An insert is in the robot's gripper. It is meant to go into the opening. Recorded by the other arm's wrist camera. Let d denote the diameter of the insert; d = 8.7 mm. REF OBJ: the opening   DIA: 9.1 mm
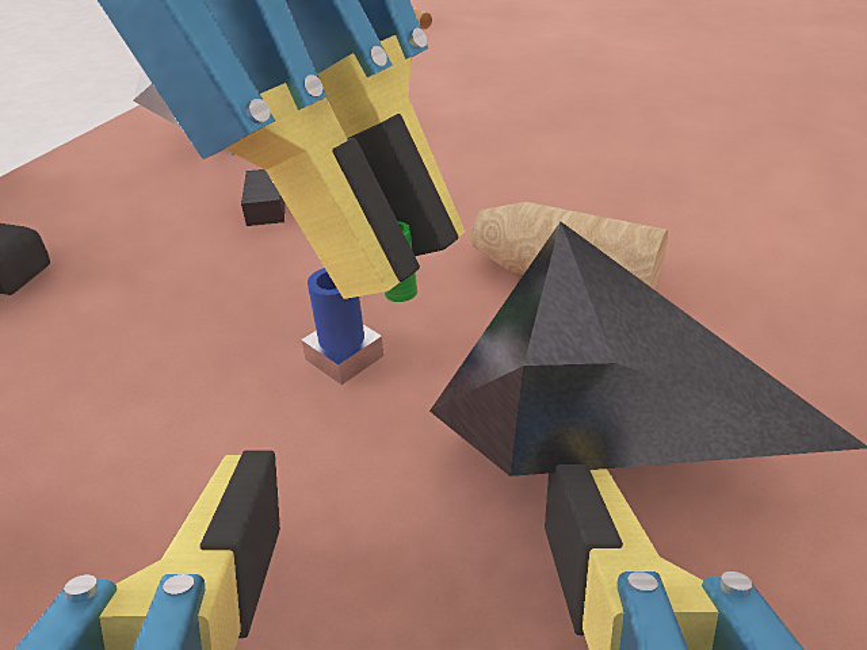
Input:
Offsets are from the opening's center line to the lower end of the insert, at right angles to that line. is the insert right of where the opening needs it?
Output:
yes

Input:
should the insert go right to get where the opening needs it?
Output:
no

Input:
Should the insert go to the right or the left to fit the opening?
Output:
It should go to the left.

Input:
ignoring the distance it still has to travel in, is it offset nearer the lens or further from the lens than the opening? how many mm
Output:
nearer the lens, 17.5 mm

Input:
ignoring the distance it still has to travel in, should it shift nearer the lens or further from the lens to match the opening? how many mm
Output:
further from the lens, 17.5 mm
